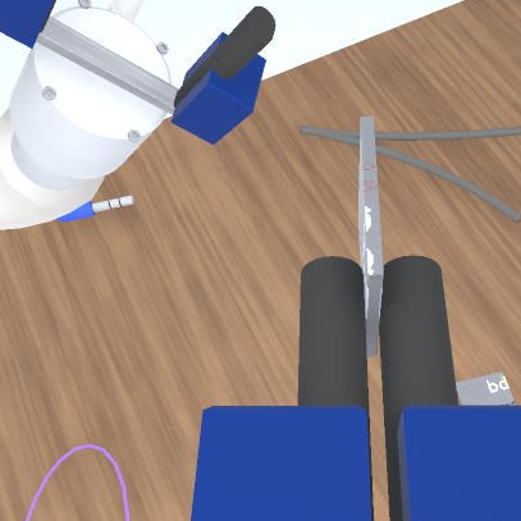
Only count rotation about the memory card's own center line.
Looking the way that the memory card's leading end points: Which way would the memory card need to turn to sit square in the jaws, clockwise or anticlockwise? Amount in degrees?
1° clockwise
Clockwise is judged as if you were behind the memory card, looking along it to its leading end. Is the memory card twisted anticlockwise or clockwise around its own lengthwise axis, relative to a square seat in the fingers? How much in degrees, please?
1° anticlockwise
